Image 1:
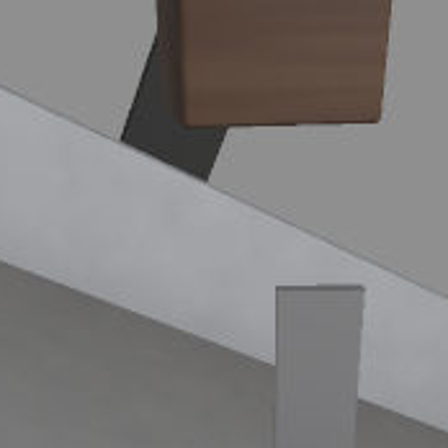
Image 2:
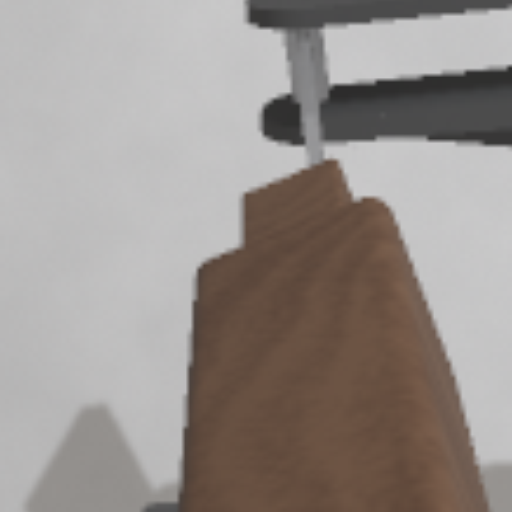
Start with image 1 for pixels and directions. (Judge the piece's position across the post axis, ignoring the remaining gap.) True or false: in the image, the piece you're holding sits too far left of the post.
True
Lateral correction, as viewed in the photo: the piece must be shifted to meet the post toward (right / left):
Right
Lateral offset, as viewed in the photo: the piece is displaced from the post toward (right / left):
Left
